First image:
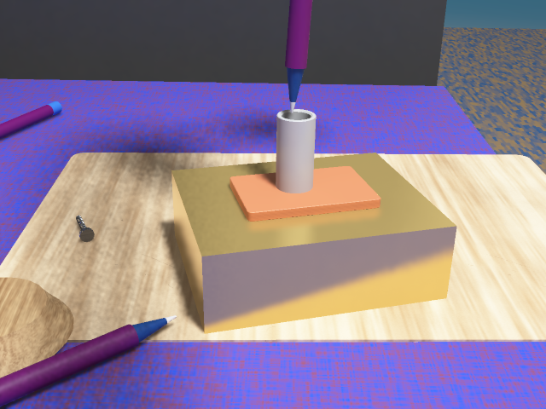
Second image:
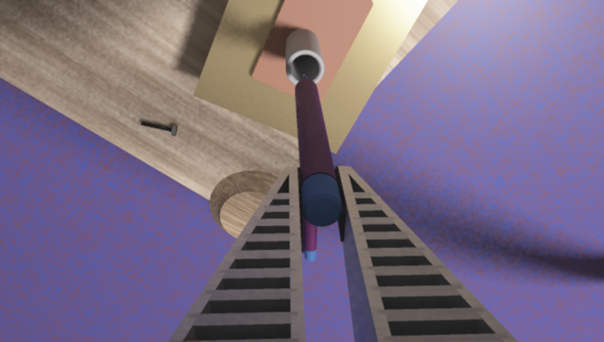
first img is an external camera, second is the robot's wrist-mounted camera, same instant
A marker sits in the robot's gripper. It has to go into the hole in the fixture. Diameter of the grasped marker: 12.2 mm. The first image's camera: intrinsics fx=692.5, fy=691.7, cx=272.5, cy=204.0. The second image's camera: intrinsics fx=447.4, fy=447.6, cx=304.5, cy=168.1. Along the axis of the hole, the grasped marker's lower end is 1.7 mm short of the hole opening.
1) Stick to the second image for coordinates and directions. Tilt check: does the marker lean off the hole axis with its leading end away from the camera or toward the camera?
away
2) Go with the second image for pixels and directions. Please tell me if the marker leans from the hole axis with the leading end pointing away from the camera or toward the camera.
away
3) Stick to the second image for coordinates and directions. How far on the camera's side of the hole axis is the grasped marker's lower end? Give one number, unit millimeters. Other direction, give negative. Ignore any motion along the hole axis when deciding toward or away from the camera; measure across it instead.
-3.0
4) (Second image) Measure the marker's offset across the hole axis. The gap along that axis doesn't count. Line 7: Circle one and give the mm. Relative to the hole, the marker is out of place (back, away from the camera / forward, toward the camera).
Back, away from the camera, 3.0 mm
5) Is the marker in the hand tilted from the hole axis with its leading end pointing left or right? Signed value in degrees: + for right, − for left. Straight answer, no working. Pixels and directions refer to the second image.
-1
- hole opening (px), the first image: (296, 114)
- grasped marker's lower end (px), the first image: (291, 112)
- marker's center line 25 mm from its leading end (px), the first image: (295, 69)
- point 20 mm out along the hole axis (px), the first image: (297, 80)
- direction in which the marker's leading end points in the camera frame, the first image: [-0.07, 0.92, 0.39]
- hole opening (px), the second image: (305, 69)
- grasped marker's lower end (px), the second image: (304, 75)
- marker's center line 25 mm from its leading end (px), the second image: (306, 89)
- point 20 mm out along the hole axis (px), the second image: (306, 82)
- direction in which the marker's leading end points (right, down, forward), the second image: [-0.04, -0.47, 0.88]
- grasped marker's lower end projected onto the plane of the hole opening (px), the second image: (304, 74)
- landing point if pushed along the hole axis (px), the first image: (291, 115)
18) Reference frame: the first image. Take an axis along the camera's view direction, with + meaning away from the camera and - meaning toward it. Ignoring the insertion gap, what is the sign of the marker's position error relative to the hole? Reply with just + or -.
-
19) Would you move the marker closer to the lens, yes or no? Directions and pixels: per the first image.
No
